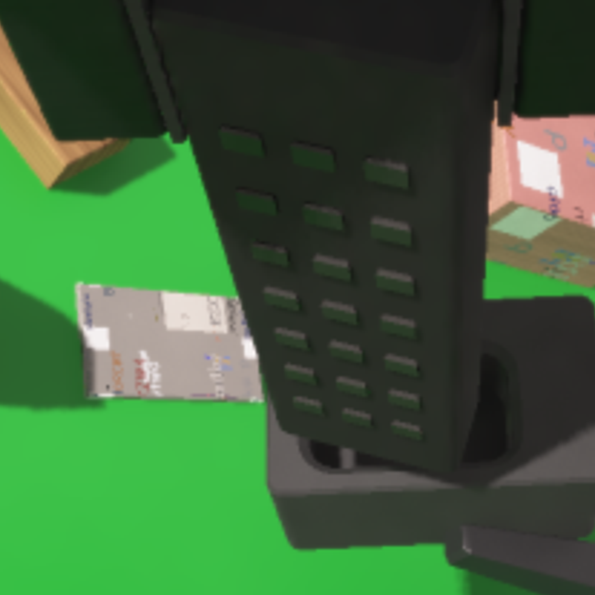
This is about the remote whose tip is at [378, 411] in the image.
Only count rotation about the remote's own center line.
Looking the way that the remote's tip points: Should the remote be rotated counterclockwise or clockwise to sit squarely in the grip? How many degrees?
counterclockwise, 18°

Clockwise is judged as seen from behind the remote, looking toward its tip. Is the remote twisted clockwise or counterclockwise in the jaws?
clockwise

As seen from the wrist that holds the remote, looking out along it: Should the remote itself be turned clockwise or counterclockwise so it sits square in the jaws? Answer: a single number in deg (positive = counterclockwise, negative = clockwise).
+18
